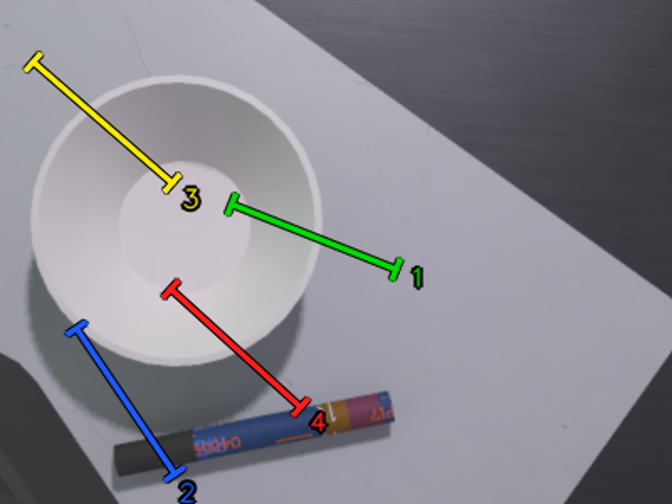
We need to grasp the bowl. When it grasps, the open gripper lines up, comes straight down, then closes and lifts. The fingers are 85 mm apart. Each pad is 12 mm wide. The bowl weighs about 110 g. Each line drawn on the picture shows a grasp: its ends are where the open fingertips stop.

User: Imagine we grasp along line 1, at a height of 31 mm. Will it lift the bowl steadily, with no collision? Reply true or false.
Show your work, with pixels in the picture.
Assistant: Open fingertips: (231, 204) and (396, 269)
Way in: clear.
The fingers overlap it by 16 mm from their tips.
Width at the pads: 19 mm
Once gripped, the pads press on it about 25° from head-on.
Weight: about 110 g
Center of mass: (181, 224), 61 mm horizontally from the middle of where it's gripped
That's more twist than the pads can resist.
Answer: false
